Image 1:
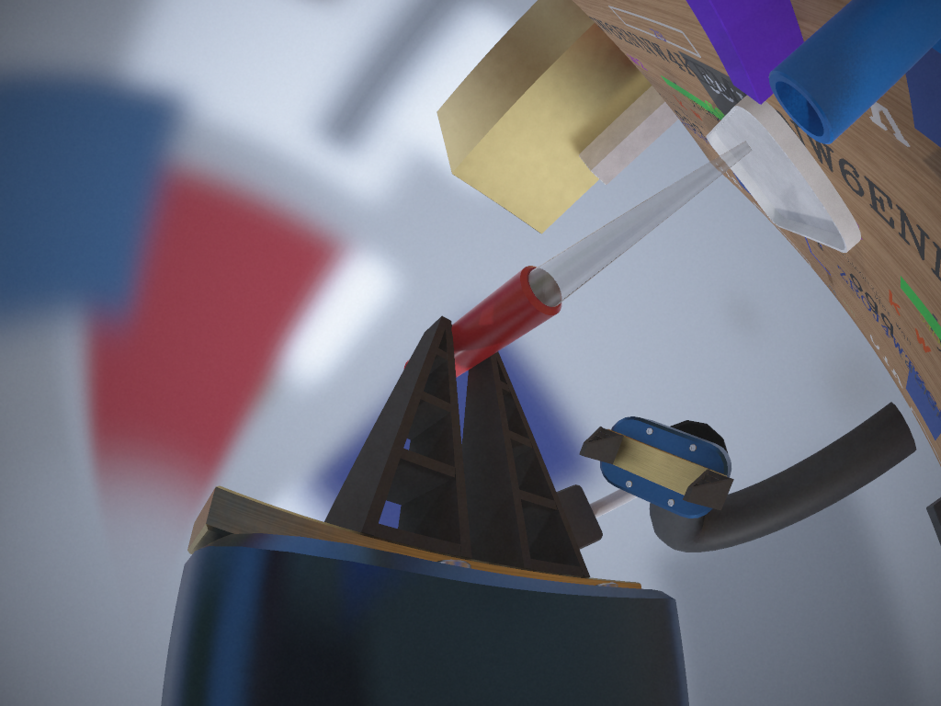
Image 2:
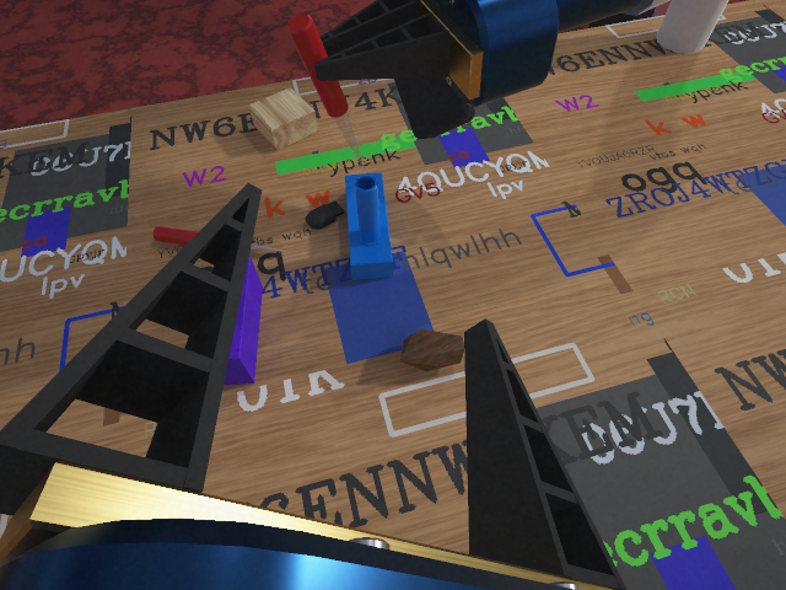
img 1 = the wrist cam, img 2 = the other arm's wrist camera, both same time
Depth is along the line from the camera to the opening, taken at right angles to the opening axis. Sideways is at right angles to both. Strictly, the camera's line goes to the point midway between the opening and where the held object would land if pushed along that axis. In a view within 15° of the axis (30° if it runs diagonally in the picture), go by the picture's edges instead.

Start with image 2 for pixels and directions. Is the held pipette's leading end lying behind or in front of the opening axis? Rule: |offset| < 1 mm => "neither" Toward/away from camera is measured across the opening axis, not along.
Behind
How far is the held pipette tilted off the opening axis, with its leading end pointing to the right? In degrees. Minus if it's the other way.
+13.1
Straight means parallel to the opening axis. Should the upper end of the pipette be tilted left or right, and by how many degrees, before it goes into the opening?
Right, 13.1 degrees
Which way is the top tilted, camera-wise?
Toward the camera.
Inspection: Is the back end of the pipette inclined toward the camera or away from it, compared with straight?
The back end is inclined 8.2° toward the camera.
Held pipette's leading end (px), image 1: (748, 145)
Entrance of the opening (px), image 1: (799, 108)
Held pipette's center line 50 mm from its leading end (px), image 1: (543, 288)
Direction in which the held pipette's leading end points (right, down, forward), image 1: [0.57, -0.38, -0.73]
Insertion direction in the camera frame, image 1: [0.63, -0.56, -0.53]
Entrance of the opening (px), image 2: (366, 183)
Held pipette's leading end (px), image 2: (364, 168)
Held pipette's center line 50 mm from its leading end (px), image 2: (338, 109)
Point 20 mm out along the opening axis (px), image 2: (364, 159)
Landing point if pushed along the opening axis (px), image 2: (365, 182)
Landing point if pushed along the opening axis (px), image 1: (796, 103)
